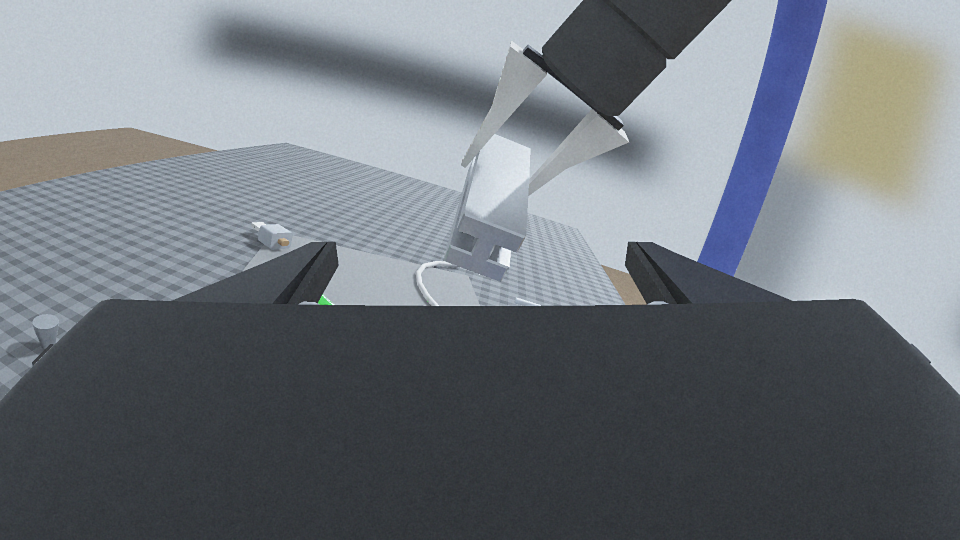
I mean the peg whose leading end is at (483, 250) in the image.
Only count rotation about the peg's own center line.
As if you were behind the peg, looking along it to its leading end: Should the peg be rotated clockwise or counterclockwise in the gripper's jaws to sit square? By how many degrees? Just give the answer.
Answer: counterclockwise, 15.1°

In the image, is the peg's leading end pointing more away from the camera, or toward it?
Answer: toward

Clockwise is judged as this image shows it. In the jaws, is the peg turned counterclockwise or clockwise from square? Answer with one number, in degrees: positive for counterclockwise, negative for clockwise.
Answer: 15.1
